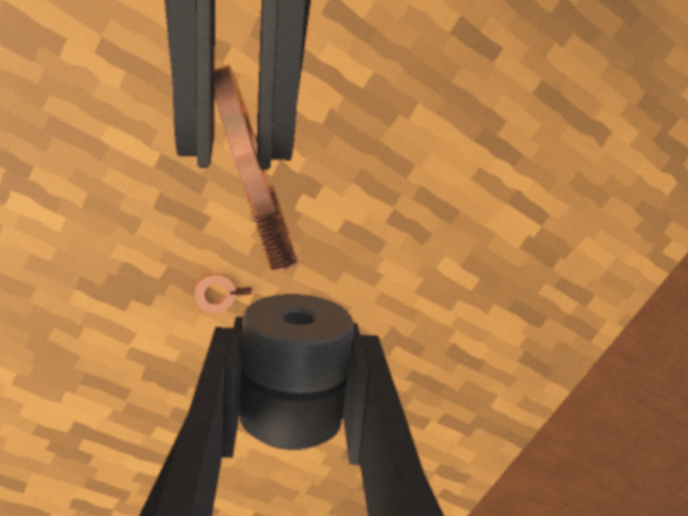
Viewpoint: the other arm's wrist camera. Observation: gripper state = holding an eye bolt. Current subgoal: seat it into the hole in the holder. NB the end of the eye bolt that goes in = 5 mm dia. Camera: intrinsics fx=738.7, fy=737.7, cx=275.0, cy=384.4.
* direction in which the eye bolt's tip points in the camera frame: [0.31, 0.86, 0.41]
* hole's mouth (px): [298, 316]
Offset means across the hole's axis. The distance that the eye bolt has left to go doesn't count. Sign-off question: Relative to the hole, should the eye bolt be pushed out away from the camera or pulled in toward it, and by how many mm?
Out away from the camera, 6.0 mm
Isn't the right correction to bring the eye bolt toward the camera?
No
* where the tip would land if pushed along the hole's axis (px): [280, 330]
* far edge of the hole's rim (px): [298, 309]
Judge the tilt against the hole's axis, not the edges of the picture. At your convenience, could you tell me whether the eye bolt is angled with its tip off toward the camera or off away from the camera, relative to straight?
Toward
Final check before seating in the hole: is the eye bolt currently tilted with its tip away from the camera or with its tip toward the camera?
It is tilted with its tip 6° toward the camera.
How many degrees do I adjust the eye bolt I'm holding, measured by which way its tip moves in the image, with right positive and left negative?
-21°
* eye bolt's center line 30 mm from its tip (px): [223, 78]
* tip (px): [284, 266]
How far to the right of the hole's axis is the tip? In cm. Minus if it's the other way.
-0.30
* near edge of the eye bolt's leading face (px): [283, 270]
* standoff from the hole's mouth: 1.19 cm
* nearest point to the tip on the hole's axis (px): [303, 253]
